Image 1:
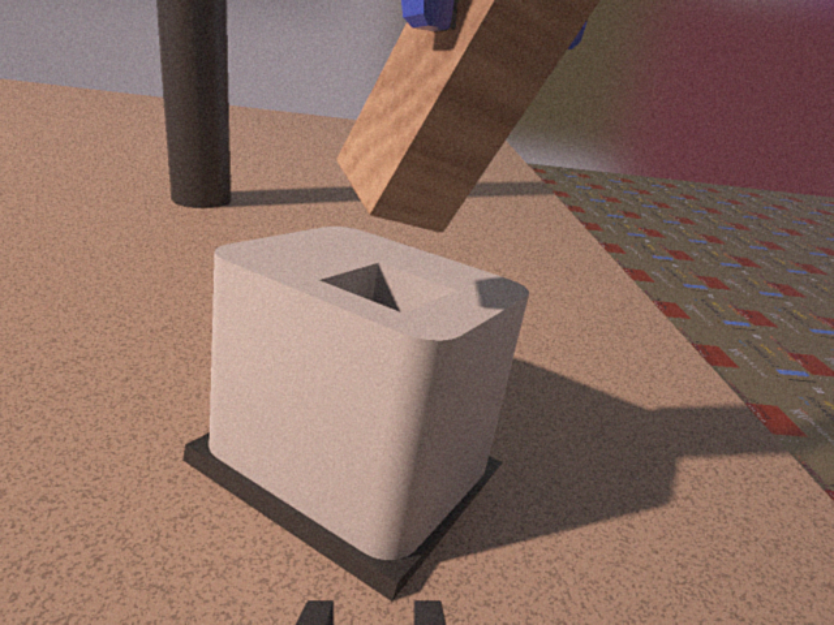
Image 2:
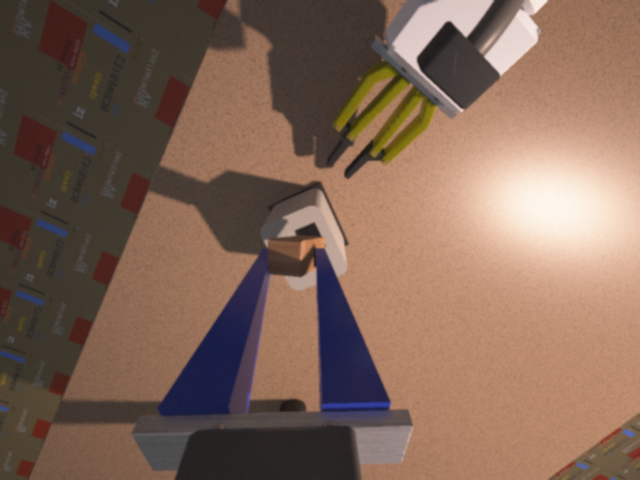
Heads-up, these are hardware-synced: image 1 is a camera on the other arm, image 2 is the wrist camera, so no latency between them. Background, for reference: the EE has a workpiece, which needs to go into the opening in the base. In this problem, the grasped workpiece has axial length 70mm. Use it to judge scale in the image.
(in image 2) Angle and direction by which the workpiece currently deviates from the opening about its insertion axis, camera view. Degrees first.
25° clockwise
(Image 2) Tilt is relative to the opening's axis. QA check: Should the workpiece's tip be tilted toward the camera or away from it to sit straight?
The tip should be tilted 20° toward the camera.
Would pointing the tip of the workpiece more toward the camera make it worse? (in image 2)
No
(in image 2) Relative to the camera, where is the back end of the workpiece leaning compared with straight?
Toward the camera
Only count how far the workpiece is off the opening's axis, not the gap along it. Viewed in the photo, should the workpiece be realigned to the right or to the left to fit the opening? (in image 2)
Left
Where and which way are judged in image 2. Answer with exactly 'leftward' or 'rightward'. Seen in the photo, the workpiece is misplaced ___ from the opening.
rightward
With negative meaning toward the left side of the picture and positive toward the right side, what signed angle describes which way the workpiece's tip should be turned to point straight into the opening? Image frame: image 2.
-14°
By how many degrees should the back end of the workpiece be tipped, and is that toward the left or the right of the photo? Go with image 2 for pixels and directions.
14°, toward the right.
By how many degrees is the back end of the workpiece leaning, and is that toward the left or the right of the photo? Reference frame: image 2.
14°, toward the left.
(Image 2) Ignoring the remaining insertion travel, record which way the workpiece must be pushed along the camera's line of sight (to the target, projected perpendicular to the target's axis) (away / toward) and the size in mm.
Away, 2.4 mm
